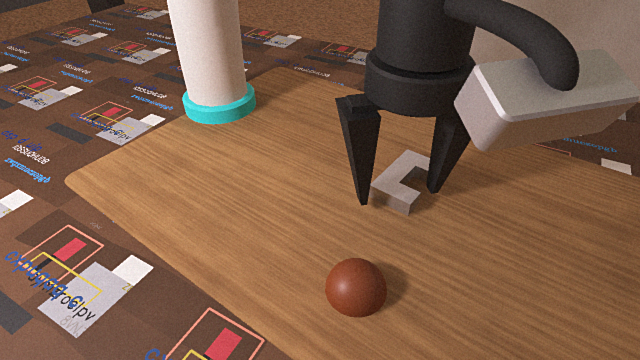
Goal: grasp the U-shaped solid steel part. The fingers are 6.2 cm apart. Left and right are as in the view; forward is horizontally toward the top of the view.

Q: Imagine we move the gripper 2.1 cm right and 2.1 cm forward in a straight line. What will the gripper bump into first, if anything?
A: The U-shaped solid steel part
